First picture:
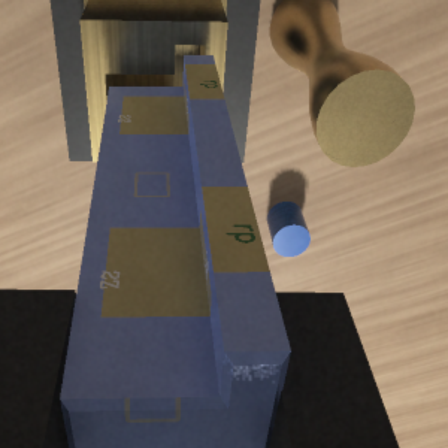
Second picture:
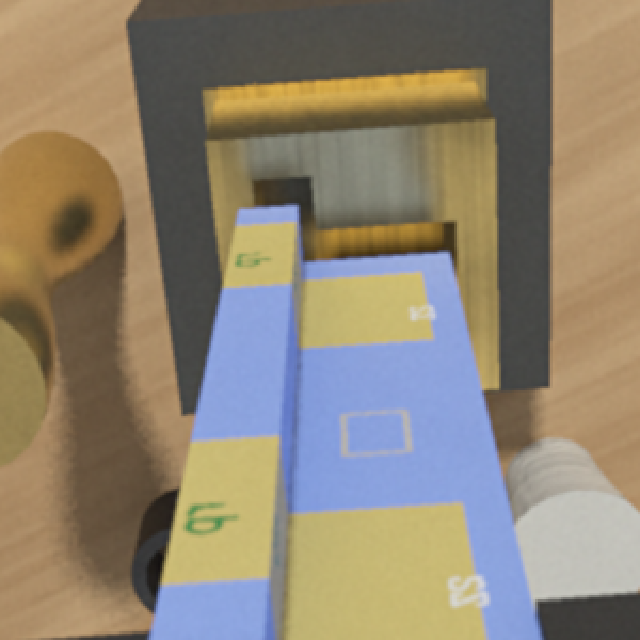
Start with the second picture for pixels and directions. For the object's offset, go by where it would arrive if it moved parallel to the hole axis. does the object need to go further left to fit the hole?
no
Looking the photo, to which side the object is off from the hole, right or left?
Left
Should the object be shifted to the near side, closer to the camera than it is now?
Yes
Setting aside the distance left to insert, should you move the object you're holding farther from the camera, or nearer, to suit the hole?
Nearer
